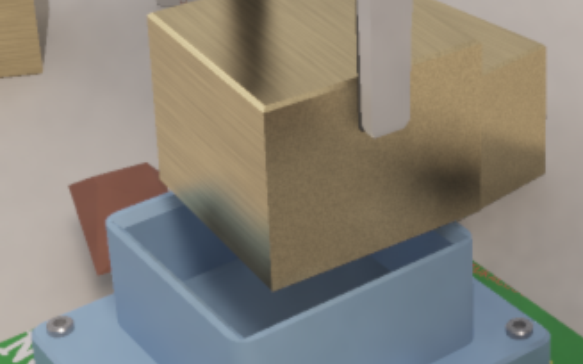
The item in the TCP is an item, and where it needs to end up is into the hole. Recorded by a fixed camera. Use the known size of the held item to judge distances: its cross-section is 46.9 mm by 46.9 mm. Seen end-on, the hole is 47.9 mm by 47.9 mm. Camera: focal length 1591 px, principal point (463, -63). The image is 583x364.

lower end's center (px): (317, 198)
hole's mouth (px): (286, 228)
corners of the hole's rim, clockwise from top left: (122, 219), (321, 143), (455, 236), (244, 330)
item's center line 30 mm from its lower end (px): (313, 65)
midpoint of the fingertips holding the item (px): (311, 74)
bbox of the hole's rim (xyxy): [122, 143, 455, 330]
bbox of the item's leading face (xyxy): [165, 120, 474, 291]
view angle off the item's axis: 58°
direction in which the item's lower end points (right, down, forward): [-0.01, 0.92, 0.39]
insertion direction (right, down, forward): [0.02, 0.93, 0.38]
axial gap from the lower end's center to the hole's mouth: 4 mm
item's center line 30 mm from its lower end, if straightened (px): (309, 64)
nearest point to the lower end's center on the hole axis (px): (285, 212)
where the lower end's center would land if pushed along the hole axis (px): (318, 214)

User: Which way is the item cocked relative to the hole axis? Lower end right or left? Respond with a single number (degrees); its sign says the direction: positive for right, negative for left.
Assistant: -1

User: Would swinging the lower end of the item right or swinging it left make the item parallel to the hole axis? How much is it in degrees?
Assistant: right, 1°

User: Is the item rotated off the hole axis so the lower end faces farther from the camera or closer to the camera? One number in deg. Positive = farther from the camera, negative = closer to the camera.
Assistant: 1

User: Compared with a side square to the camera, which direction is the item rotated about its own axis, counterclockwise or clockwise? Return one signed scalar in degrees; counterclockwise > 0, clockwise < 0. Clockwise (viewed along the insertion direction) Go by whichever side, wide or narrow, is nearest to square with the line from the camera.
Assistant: 29

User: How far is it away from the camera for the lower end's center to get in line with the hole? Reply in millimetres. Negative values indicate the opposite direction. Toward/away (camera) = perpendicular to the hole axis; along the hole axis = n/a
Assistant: -4

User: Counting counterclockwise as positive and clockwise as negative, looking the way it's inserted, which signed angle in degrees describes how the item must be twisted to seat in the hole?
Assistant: 3°

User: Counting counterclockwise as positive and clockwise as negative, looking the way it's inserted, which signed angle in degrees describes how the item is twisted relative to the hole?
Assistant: -3°
